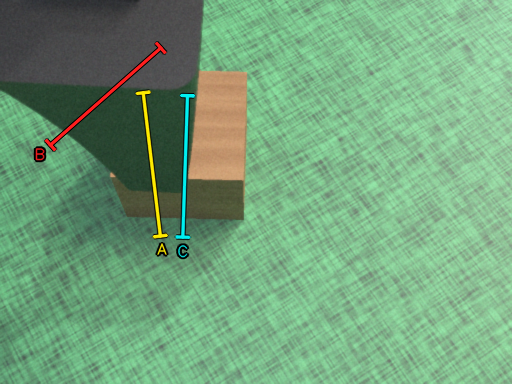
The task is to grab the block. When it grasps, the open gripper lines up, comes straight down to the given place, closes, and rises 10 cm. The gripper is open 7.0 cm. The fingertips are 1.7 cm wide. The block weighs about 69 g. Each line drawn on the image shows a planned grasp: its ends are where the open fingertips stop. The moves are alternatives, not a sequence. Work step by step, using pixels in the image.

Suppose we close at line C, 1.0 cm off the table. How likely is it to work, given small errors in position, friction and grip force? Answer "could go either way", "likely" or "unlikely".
Open fingertips: [187, 95] and [182, 237]
Way in: clear.
The fingers overlap it by 3.4 cm from their tips.
Width at the pads: 4.9 cm
Once gripped, the pads press on it head-on.
Weight: about 69 g
Center of mass: [185, 146], 0.1 cm horizontally from the middle of where it's gripped
The pads can hold that.
Answer: likely

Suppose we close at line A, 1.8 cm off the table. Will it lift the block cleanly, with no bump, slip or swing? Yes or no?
Open fingertips: [143, 92] and [160, 236]
Way in: clear.
The fingers overlap it by 2.6 cm from their tips.
Width at the pads: 5.1 cm
Once gripped, the pads press on it head-on.
Weight: about 69 g
Center of mass: [185, 146], 1.7 cm horizontally from the middle of where it's gripped
The pads can hold that.
Answer: Yes
